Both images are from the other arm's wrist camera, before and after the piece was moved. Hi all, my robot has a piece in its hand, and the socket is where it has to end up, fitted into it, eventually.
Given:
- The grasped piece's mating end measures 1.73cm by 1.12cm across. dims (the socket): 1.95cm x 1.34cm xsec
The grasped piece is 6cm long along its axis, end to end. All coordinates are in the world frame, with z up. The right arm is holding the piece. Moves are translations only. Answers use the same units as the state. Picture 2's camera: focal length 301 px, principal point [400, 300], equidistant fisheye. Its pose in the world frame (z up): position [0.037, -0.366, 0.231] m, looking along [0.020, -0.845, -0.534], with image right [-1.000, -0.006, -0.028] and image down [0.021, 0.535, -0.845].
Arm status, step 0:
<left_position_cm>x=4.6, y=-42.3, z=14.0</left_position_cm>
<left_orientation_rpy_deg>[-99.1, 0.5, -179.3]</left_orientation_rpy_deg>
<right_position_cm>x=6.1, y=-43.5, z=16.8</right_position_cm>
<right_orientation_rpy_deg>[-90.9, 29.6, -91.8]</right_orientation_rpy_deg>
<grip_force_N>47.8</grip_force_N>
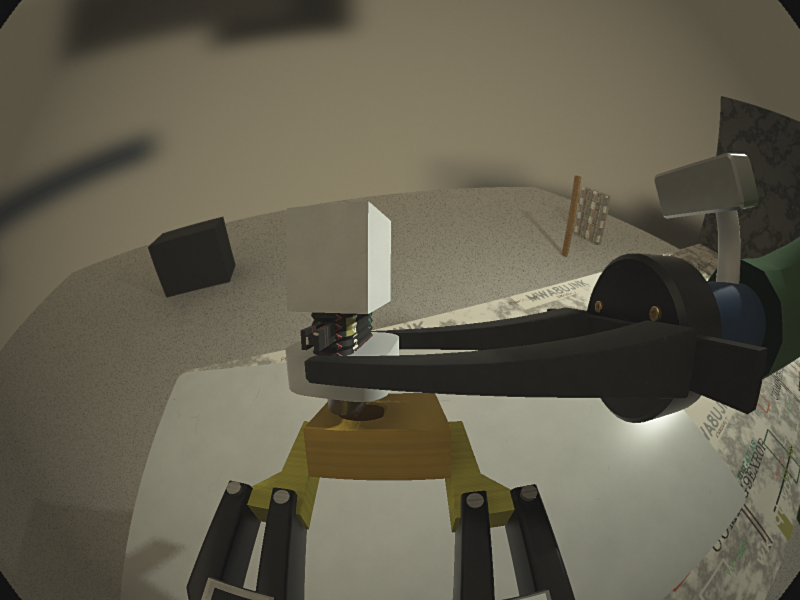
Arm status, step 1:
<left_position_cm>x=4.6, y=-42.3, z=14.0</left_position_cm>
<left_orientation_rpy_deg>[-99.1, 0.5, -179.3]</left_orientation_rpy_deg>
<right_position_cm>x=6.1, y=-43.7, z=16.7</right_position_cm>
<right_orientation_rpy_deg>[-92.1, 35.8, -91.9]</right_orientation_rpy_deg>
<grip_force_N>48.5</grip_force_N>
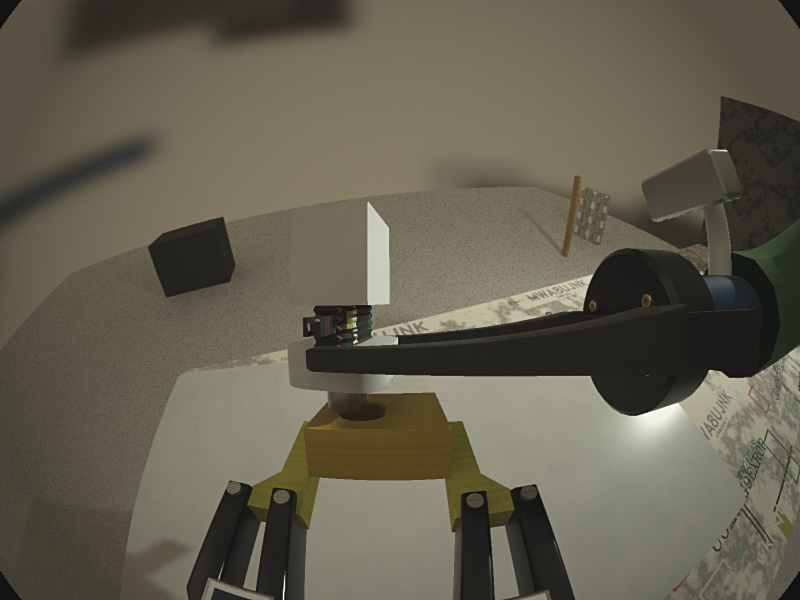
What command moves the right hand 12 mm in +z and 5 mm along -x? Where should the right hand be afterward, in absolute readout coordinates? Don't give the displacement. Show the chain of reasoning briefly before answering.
Now at x=6.1, y=-43.7, z=16.7
Move by x=-0.5, y=0.0, z=1.2
x: 6.1 - 0.5 = 5.6
y: -43.7 + 0.0 = -43.7
z: 16.7 + 1.2 = 17.9
So: x=5.6, y=-43.7, z=17.9
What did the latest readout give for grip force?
48.5 N
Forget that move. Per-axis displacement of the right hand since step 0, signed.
x=0.0, y=-0.2, z=-0.1
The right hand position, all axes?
x=6.1, y=-43.7, z=16.7
